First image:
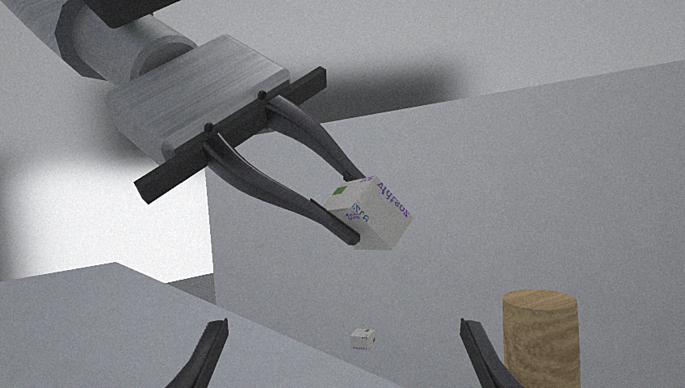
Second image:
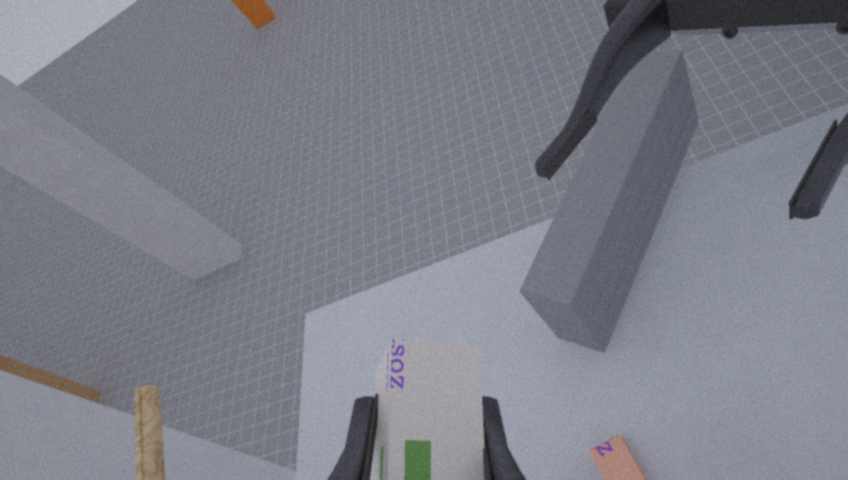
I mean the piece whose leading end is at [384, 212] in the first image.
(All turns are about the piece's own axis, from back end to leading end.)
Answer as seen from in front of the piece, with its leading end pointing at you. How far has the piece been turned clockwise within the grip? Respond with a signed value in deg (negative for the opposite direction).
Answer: -11
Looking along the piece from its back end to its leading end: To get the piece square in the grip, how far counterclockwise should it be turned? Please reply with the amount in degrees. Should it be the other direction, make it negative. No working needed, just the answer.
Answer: 11
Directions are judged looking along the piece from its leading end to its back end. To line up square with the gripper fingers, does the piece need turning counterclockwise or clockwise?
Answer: clockwise
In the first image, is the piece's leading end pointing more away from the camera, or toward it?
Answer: toward
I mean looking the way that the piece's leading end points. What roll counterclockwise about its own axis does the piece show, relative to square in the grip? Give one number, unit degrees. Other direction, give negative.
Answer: -11
